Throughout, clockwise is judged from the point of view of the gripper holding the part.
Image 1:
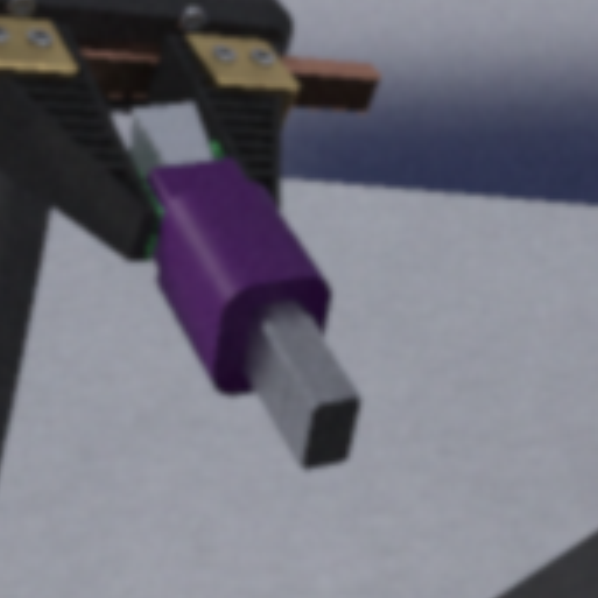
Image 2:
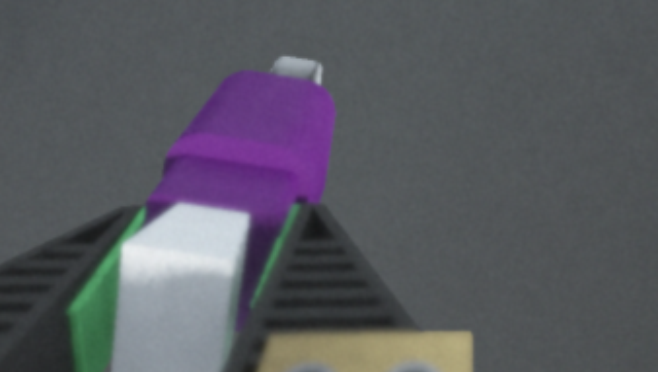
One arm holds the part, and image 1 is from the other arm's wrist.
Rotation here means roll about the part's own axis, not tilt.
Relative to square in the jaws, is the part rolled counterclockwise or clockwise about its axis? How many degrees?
10.8° clockwise
